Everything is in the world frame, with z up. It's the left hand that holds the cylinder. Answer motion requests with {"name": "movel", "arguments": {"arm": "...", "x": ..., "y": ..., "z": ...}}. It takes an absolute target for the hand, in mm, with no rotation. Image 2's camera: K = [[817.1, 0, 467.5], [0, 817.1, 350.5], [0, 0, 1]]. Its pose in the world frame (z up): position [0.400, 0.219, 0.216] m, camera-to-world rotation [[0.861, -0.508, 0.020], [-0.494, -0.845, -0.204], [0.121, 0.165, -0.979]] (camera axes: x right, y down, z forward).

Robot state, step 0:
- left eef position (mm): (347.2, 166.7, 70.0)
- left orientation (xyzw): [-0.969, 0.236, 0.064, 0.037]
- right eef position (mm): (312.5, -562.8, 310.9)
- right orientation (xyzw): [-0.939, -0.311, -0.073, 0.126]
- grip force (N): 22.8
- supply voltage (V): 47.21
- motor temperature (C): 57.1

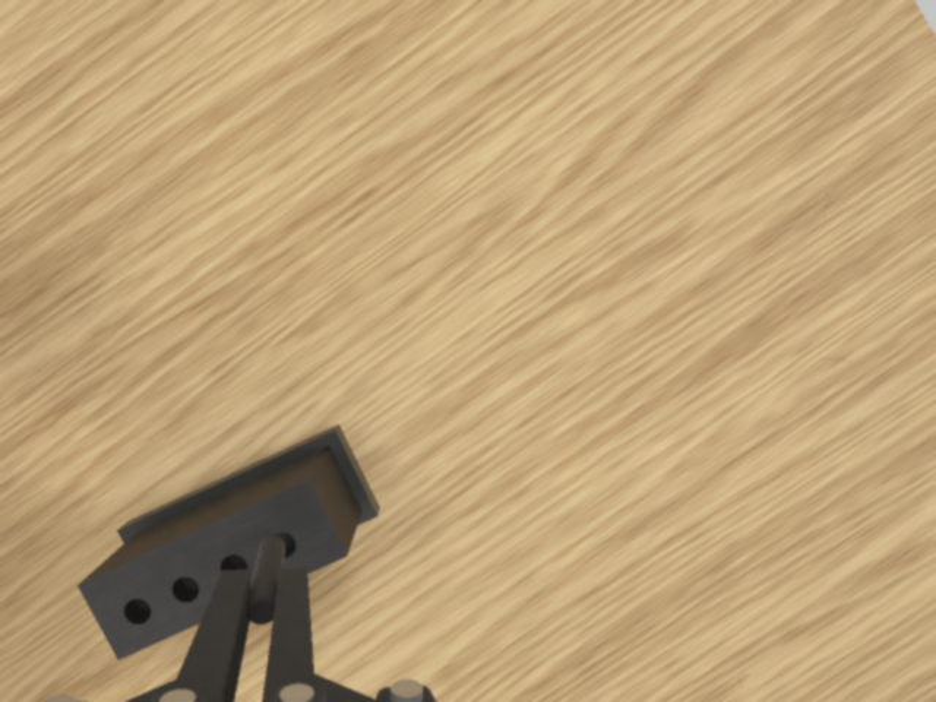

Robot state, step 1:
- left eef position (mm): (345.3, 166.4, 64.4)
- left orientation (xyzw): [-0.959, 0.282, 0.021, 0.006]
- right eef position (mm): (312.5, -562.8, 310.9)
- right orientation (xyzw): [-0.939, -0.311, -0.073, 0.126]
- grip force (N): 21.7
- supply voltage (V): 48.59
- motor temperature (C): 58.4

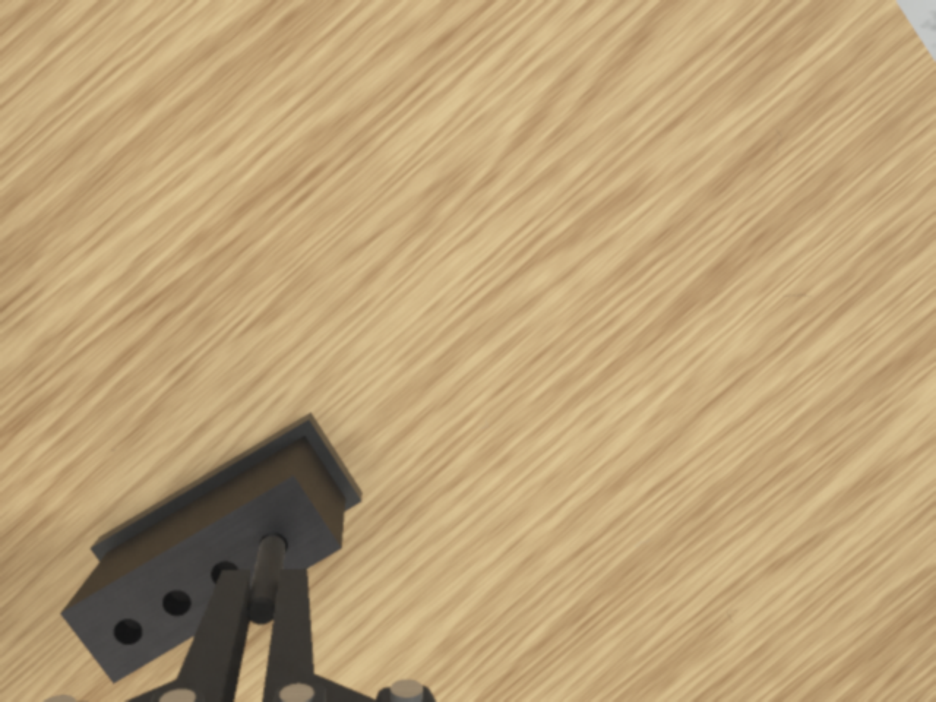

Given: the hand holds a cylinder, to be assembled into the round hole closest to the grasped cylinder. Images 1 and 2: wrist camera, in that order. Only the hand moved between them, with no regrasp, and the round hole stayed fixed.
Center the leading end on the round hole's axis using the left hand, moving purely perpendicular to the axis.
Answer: {"name": "movel", "arguments": {"arm": "left", "x": 345.0, "y": 165.9, "z": 64.4}}

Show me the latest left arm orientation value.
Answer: [-0.959, 0.282, 0.021, 0.006]
